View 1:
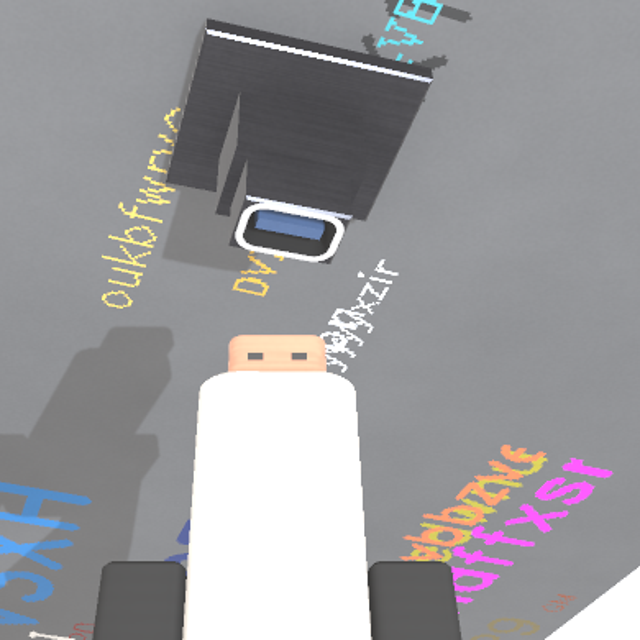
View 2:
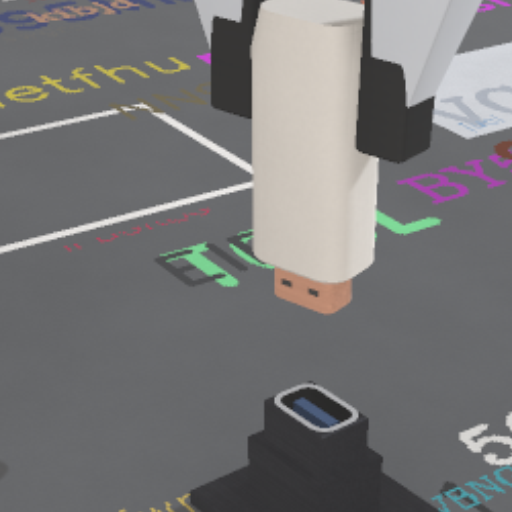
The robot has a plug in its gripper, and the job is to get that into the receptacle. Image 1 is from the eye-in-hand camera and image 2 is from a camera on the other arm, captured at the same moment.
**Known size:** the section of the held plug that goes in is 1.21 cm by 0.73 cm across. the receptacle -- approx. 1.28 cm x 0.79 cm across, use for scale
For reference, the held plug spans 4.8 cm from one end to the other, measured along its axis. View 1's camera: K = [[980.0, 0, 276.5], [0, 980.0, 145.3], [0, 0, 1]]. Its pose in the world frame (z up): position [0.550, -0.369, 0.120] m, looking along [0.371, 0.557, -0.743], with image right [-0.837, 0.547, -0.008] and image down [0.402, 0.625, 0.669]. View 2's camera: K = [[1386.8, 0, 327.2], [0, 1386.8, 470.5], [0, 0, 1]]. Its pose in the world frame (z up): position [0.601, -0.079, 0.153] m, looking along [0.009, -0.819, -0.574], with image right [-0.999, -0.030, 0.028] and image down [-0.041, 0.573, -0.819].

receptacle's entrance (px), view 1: (289, 233)
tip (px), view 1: (277, 350)
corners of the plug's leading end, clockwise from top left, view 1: (228, 333), (325, 333), (324, 367), (230, 367)
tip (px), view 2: (312, 297)
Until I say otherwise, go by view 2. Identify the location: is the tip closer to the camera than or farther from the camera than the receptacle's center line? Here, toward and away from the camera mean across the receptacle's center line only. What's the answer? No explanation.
farther
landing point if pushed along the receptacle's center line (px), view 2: (309, 403)
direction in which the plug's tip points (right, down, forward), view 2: [-0.02, 0.81, 0.59]
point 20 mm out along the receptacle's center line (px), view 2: (318, 305)
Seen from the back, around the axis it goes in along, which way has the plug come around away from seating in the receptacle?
Counterclockwise
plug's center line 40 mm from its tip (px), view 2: (317, 59)
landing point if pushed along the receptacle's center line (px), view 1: (278, 231)
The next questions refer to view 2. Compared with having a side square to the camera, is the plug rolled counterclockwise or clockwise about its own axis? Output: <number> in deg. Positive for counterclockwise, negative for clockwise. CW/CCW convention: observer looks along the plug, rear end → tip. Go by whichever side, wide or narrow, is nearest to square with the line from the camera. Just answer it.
-35
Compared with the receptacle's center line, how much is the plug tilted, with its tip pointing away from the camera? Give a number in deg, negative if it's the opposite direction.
1
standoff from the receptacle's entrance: 20.7 mm
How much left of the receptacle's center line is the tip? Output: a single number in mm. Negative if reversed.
1.1
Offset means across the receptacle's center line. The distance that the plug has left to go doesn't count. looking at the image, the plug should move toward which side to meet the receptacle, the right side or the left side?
the right side
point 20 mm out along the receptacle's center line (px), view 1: (289, 347)
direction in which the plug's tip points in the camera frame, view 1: [0.00, -0.68, 0.73]
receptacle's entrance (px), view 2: (316, 407)
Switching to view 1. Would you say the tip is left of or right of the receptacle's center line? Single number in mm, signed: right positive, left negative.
-1.6
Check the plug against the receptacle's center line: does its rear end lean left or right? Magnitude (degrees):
0°
